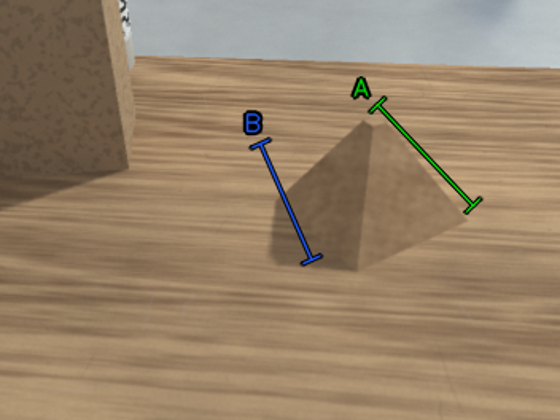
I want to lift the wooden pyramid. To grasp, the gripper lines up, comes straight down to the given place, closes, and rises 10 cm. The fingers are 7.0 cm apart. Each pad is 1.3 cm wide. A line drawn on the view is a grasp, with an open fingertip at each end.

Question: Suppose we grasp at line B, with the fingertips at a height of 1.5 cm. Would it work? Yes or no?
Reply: No
